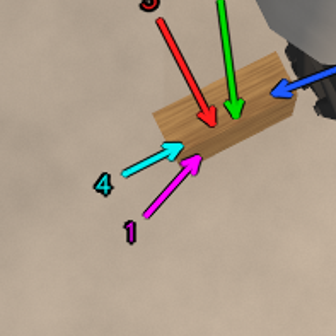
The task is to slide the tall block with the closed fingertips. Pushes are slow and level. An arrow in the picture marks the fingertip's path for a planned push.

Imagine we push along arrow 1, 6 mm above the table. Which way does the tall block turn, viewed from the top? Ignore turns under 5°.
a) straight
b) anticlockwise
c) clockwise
a
